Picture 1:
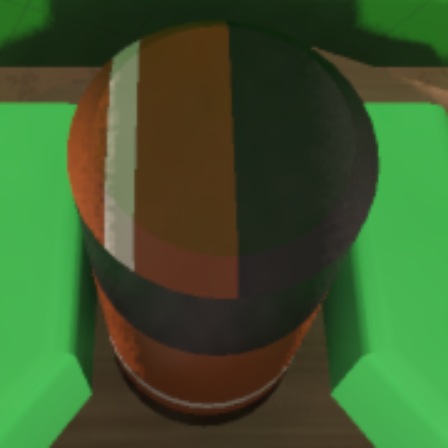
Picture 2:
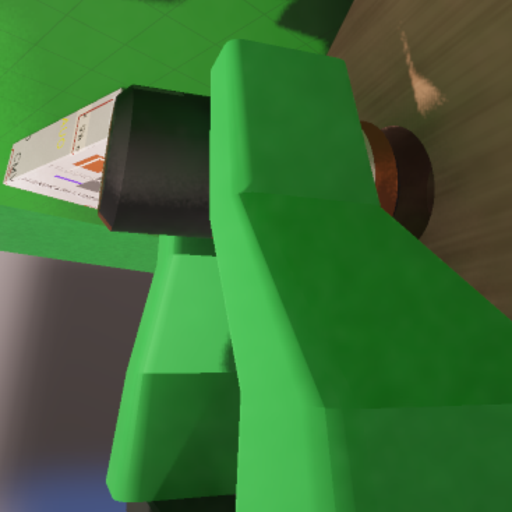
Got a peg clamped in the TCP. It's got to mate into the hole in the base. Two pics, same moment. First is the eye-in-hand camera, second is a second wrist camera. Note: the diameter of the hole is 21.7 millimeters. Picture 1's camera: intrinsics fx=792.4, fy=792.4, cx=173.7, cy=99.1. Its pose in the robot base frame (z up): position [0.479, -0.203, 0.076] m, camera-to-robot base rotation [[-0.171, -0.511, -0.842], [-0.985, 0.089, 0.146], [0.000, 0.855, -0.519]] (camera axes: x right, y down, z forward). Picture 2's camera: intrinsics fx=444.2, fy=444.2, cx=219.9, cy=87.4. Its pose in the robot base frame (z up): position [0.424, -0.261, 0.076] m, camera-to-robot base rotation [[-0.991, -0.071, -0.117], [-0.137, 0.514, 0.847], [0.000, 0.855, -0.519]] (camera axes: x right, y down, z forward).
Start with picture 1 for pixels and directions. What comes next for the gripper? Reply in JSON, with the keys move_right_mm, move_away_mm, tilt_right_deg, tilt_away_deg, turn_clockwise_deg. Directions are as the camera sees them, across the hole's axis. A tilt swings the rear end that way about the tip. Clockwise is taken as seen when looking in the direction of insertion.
{"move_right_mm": 0.0, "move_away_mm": 0.0, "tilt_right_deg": 0, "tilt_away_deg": 0, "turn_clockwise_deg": 0}
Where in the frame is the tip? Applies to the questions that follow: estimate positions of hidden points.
[203, 318]
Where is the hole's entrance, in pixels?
[202, 329]
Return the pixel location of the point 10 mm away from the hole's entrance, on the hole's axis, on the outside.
[205, 304]
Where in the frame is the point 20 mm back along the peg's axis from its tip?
[210, 257]
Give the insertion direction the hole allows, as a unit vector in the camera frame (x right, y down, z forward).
[0.00, 0.52, 0.85]
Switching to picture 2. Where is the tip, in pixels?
[366, 184]
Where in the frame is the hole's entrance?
[389, 186]
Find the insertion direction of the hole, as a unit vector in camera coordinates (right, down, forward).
[0.95, 0.16, 0.26]
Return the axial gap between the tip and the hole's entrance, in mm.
4.5
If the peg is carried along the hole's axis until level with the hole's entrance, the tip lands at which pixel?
[388, 186]
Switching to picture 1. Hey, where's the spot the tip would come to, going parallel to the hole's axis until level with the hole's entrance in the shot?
[202, 329]
